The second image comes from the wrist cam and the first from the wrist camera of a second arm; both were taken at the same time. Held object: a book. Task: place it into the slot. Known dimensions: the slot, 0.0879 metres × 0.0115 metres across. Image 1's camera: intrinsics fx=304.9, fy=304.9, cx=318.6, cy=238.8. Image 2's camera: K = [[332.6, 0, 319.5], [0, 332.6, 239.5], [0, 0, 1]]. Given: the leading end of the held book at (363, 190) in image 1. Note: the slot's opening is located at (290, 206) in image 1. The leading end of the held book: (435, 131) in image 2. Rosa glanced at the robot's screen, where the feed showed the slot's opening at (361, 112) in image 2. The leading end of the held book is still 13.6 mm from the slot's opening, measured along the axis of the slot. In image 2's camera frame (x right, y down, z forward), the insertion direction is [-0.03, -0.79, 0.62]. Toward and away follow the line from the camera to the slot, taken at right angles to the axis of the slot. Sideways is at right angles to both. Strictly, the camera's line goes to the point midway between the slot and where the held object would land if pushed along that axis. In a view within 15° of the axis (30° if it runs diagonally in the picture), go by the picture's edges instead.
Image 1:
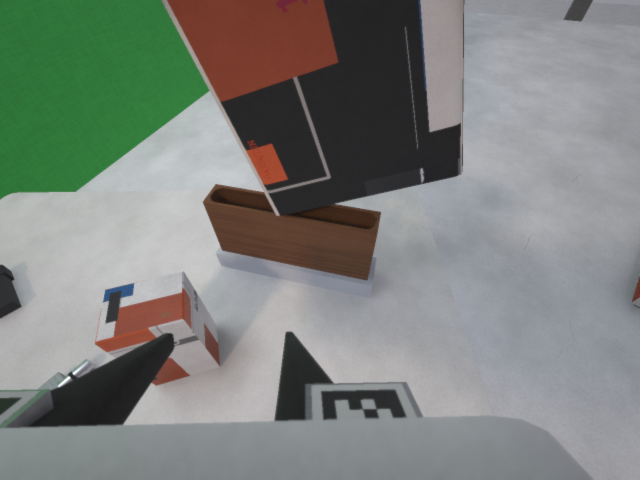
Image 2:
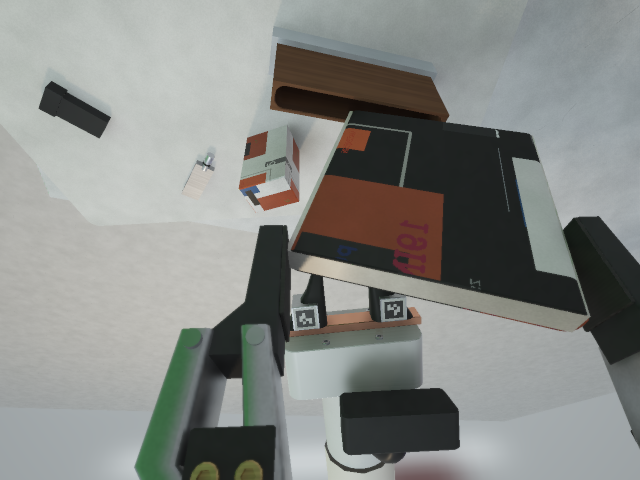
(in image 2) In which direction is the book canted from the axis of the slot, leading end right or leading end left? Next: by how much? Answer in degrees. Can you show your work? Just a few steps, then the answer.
Leading end at (435, 131)
50 mm back along its center line: (431, 192)
If it were straight, that would be at (467, 204)
The difference has a component of 31.8 px left
At about 2.71 px/mm, that's 31.8 / 2.71 = 11.7 mm
Its tail end leans asin(11.7 / 50) = 14° that way, so its leading end points right
So: right, 14°

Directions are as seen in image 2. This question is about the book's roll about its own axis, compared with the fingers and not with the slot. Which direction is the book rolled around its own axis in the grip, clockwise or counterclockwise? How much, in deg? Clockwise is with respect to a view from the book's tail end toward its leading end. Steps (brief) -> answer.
Across its leading end, its midline runs from (350, 119) to (529, 144)
Square in the fingers, that would run from (350, 120) to (530, 143)
So it's rolled about 1° clockwise
So: clockwise, 1°

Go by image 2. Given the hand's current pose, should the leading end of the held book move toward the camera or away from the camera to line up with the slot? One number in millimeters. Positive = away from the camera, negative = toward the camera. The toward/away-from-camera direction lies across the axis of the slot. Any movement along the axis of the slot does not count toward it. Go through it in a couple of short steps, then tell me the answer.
Image 2: leading end at (435, 131), slot at (361, 112)
Image 1: leading end at (363, 190), slot at (290, 206)
Let g be the gap along the axis, d the offset away from image 2's camera, and s the offset to the right in image 2
s ≈ 31.1 mm
In image 2 it looks 17.7 mm out along the axis: 0.53 g + 0.84 d - 0.14 s = 17.7
In image 1 it looks 4.1 mm out along the axis: 0.73 g - 0.66 d + 0.18 s = 4.1
Solving: g = 13.8 mm, d = 17.5 mm
So: -17.5

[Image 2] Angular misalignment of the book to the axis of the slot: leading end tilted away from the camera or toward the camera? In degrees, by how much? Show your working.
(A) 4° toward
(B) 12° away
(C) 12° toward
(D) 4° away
If it were straight, the book would be seen about 39° from end-on
It's seen about 27° from end-on
Its tail end leans 39 - 27 = 12° toward the camera, so its leading end points away from the camera
So: B

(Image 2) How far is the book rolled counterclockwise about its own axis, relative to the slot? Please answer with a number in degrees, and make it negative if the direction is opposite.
13

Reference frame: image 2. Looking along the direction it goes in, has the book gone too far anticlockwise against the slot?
Yes
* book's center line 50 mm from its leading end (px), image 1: (334, 81)
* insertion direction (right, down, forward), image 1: [0.01, 0.65, 0.76]
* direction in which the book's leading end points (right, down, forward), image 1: [0.30, 0.69, 0.66]
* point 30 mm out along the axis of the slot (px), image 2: (368, 148)
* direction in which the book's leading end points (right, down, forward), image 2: [0.27, -0.70, 0.66]
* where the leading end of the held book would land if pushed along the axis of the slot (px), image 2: (429, 115)
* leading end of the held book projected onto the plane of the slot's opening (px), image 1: (360, 211)

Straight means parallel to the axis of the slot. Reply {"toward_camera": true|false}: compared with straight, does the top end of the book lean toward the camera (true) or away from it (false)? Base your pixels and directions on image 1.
{"toward_camera": false}

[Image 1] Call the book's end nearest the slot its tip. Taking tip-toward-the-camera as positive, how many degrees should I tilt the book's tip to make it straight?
-5 degrees

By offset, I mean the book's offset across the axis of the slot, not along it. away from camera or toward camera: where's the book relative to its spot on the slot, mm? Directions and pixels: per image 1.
toward camera, 3.0 mm
